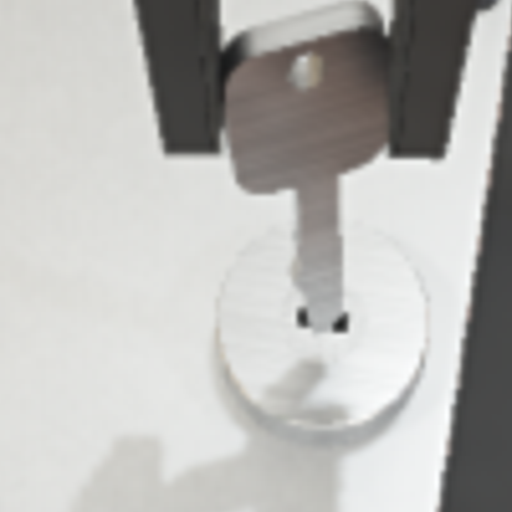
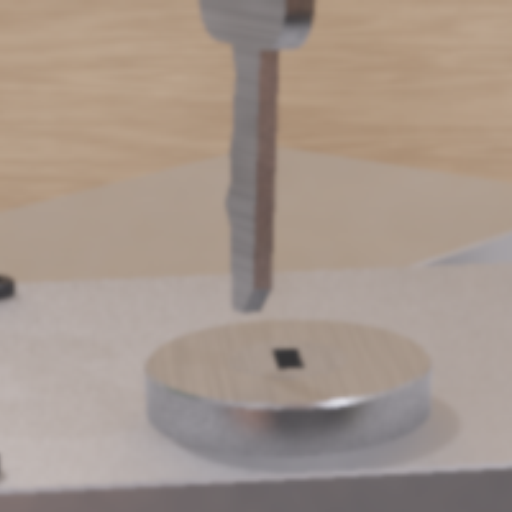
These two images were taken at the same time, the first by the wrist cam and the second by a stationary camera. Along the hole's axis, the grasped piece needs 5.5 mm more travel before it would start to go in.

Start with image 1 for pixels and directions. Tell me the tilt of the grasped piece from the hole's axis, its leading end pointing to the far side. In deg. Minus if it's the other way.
-4

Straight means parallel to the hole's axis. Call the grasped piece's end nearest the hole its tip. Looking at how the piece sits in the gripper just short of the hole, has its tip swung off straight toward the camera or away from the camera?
Its tip has swung 4° toward the camera.

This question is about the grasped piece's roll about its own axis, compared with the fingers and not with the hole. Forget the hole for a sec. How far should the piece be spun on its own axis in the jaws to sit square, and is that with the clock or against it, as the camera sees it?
15 degrees with the clock

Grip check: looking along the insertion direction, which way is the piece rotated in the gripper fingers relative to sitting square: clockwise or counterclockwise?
Counterclockwise

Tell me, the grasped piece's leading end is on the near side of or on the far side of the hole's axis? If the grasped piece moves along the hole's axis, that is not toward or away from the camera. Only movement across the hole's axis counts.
near side

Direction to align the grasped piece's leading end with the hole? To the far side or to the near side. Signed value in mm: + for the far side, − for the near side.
4.3

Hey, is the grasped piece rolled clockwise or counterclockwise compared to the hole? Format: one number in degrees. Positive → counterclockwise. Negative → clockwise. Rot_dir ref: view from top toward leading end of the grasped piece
23

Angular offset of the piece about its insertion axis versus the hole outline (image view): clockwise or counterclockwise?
counterclockwise

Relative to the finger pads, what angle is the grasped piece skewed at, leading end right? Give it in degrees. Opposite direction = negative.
3
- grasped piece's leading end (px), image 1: (318, 326)
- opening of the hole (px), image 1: (323, 320)
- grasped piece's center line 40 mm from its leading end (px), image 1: (304, 77)
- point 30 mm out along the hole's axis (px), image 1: (328, 166)
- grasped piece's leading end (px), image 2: (246, 311)
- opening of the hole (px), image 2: (287, 358)
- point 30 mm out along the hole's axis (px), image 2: (282, 73)
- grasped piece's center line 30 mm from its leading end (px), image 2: (254, 16)
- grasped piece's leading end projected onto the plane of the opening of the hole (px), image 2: (247, 360)
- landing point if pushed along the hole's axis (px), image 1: (317, 349)

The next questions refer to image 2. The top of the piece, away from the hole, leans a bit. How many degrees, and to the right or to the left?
3° to the right

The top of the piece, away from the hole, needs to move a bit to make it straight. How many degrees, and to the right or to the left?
3° to the left

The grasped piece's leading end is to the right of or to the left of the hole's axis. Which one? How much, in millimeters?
left, 4.3 mm

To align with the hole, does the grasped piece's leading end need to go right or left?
right
